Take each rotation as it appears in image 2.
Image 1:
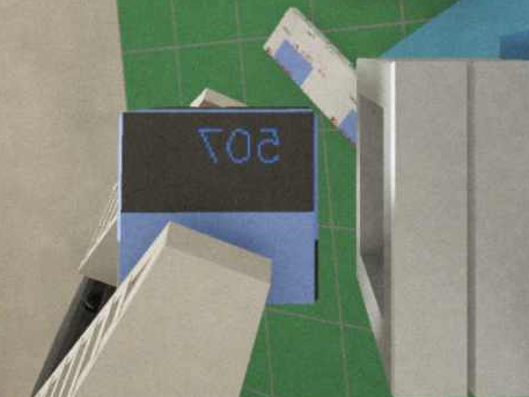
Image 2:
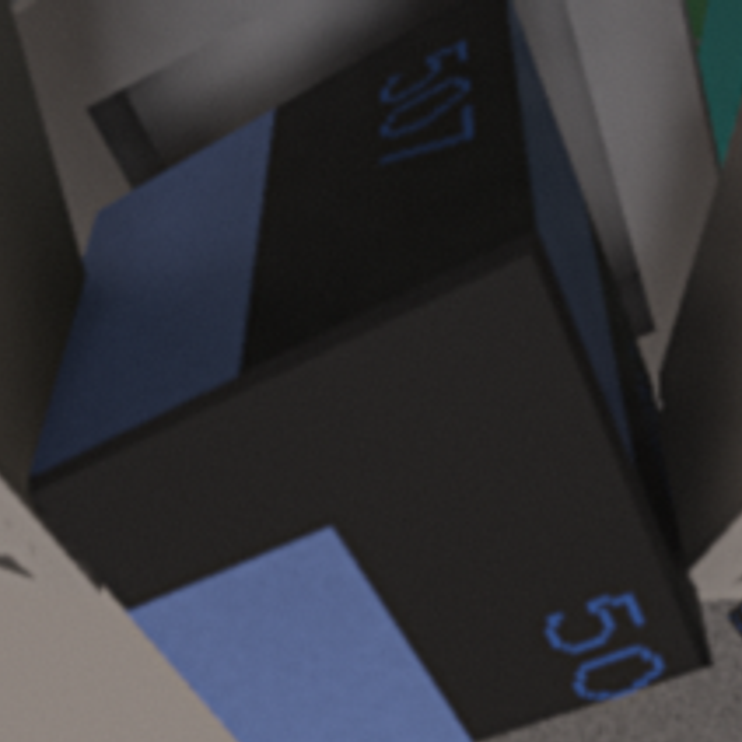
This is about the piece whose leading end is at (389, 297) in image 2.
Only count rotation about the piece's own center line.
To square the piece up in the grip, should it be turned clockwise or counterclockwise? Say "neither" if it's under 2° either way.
clockwise

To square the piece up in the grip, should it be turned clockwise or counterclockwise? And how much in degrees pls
27° clockwise

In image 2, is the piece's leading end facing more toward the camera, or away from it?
away
